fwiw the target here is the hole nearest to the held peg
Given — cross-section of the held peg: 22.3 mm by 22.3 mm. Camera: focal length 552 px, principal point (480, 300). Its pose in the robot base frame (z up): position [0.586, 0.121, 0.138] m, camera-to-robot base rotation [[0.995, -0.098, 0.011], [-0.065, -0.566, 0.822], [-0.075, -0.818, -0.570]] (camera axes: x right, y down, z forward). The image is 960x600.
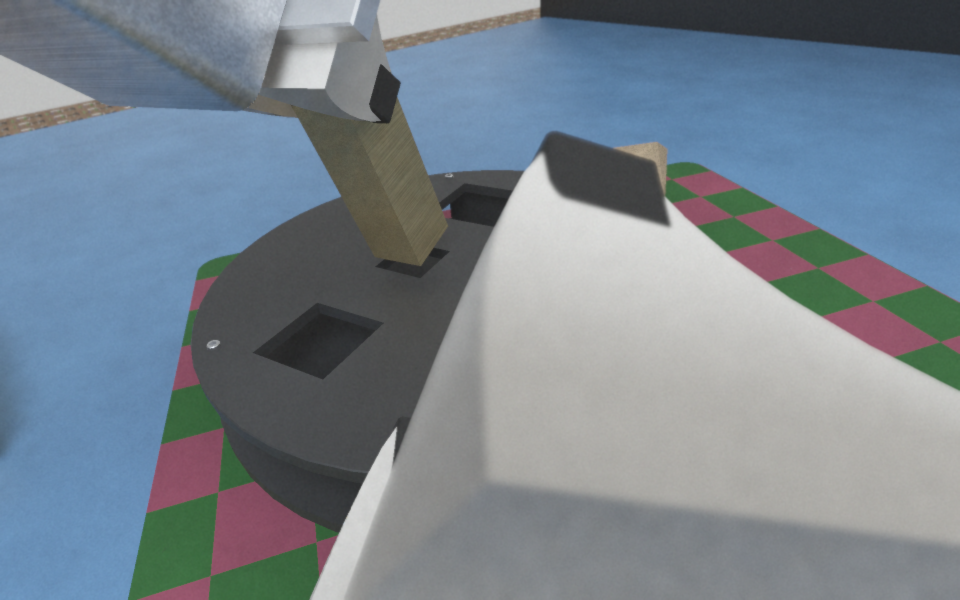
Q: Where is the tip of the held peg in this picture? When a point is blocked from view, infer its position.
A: (412, 242)
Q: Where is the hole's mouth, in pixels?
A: (412, 258)
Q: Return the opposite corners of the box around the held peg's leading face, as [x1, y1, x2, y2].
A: [377, 222, 446, 265]
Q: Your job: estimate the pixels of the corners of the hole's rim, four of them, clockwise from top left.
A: (374, 266), (406, 241), (450, 251), (420, 278)
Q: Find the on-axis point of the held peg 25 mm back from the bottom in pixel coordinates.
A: (388, 193)
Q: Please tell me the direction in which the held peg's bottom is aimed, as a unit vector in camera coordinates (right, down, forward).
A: [0.25, 0.64, 0.72]
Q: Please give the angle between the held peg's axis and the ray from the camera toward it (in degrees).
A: 52
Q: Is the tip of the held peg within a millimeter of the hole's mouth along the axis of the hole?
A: No
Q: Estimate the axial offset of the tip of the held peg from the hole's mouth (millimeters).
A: 10
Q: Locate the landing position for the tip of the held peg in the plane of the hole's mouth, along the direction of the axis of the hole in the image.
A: (415, 264)
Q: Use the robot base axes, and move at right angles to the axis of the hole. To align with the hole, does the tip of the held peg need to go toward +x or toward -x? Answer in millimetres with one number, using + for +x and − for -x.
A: -1
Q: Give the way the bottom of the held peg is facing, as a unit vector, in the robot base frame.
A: [0.19, 0.21, -0.96]
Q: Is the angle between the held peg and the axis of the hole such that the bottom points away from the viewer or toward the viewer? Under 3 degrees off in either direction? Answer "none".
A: Away
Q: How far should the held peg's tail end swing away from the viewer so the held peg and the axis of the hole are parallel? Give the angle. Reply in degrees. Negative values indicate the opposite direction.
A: +11
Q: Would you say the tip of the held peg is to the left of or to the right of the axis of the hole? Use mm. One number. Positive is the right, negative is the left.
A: +1
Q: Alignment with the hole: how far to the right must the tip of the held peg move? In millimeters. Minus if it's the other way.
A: -1
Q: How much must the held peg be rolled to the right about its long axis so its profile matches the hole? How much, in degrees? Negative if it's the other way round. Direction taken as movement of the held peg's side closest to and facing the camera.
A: 0
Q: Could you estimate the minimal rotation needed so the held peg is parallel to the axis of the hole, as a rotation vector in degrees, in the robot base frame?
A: [-12, 11, 0]
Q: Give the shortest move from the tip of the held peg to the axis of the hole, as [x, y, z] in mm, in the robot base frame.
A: [-1.3, 5.0, 0.0]
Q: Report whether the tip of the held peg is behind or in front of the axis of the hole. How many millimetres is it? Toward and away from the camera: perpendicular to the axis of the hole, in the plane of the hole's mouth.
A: 5 mm in front
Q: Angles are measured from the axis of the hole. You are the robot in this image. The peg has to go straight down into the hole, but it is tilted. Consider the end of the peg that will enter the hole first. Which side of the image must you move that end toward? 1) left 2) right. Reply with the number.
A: 1
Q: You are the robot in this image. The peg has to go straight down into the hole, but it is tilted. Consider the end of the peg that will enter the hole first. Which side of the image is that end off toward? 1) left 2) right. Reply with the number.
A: 2
